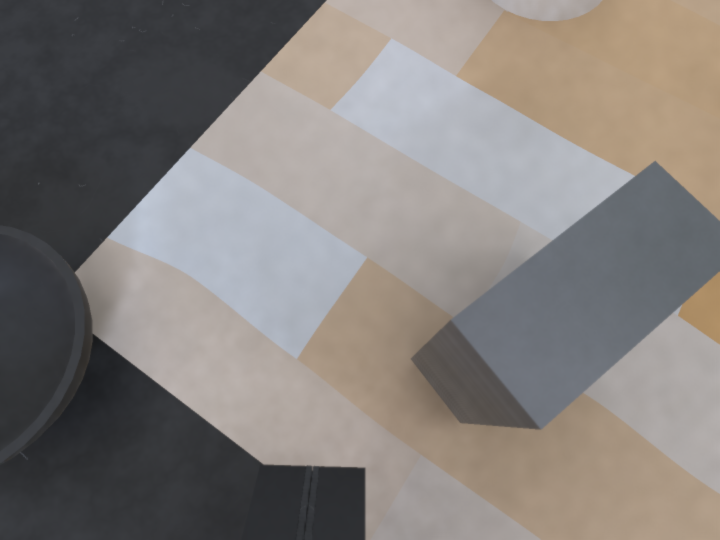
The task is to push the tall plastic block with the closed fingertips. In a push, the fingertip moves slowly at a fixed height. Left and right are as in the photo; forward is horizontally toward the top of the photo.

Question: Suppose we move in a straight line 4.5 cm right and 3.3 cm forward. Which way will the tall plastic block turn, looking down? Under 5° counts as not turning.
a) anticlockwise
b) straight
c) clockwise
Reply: b

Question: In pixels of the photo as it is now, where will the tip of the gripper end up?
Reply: (468, 368)

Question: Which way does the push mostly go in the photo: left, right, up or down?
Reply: right

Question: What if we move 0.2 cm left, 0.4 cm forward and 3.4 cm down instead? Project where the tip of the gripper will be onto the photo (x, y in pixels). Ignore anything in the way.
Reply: (317, 462)

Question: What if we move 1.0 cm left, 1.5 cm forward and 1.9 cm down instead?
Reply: (289, 427)

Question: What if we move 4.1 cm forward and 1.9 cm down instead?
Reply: (322, 349)

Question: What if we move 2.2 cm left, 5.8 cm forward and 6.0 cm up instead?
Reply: (174, 192)
